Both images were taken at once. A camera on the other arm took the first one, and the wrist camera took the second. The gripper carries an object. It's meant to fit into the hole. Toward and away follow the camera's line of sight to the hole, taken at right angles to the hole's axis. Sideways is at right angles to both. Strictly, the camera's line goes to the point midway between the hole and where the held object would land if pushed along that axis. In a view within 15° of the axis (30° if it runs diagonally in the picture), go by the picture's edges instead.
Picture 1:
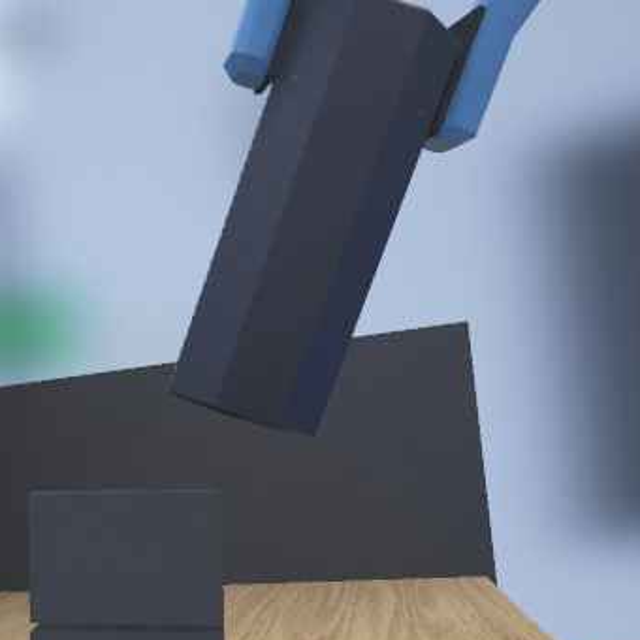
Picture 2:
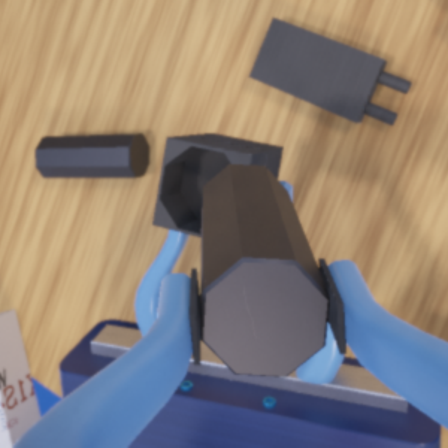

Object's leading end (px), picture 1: (236, 414)
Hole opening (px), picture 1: (131, 490)
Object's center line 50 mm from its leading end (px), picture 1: (338, 130)
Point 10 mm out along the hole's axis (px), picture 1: (130, 434)
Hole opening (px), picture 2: (200, 190)
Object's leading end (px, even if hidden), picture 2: (244, 204)
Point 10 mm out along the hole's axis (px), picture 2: (190, 194)
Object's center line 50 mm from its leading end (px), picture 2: (258, 282)
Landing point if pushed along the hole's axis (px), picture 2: (255, 199)
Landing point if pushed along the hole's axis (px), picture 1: (238, 489)
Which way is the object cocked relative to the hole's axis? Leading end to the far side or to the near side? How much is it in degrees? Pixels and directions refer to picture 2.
Far side, 12.4 degrees
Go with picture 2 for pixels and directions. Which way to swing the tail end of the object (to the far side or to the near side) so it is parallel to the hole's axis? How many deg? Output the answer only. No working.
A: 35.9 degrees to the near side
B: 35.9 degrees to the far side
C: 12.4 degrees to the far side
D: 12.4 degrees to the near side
C
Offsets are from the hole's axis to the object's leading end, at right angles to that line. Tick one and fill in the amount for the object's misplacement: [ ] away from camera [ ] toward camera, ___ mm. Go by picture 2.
Toward camera, 16 mm
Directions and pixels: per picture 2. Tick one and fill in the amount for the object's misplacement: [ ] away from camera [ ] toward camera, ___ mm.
Toward camera, 16 mm
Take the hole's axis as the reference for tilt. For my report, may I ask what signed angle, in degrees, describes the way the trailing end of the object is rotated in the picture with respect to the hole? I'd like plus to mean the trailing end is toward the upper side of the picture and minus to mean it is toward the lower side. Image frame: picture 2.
-18.6°
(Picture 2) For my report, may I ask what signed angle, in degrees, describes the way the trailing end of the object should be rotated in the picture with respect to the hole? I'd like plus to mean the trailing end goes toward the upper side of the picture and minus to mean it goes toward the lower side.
+18.6°
